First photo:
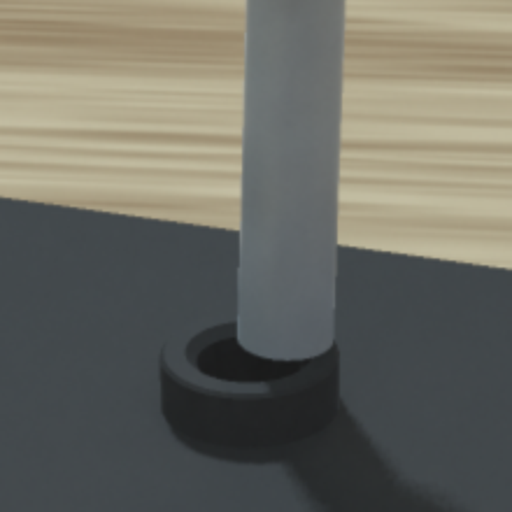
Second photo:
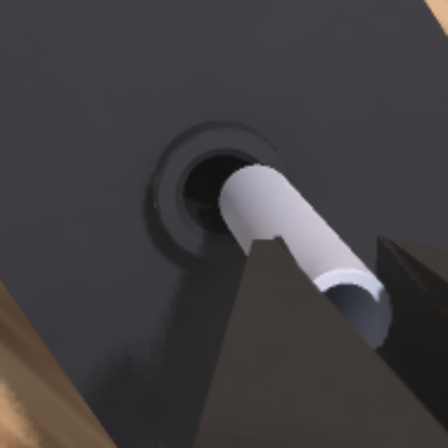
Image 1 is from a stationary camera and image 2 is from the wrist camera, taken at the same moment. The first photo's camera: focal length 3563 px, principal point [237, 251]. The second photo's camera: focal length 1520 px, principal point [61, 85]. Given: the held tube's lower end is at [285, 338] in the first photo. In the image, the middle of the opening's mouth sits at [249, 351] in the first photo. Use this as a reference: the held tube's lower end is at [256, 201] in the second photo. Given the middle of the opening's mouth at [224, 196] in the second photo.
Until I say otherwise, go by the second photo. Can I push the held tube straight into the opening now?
No. Tilt the held tube's rear end 3° left, pivoting on its tip. Move the held tube 4.0 mm left and 0.6 mm up in the image. Then guide it straight in.
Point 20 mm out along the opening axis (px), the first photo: [246, 167]
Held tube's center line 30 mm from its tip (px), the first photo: [294, 56]
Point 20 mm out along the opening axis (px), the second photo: [242, 234]
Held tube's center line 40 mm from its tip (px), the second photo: [323, 288]
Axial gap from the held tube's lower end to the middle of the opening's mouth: 0.4 mm
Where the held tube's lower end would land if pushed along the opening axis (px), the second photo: [255, 200]
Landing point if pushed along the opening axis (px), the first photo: [285, 341]

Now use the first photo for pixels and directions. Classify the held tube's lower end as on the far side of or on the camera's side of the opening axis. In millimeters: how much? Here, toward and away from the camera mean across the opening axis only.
Far side, 2.0 mm

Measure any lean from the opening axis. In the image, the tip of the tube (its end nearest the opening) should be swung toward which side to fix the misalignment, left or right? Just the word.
right
